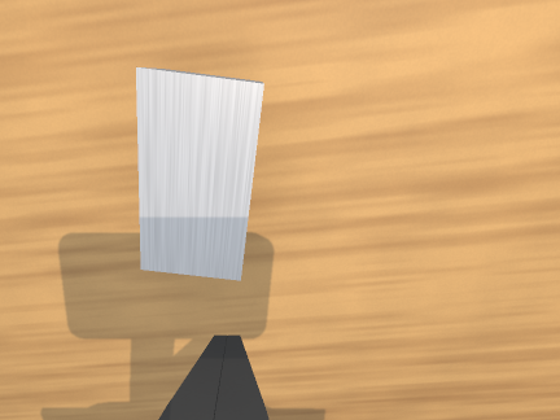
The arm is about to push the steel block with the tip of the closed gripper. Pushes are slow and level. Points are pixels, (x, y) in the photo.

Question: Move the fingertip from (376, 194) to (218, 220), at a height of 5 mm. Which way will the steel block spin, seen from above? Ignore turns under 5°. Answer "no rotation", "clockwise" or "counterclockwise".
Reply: clockwise
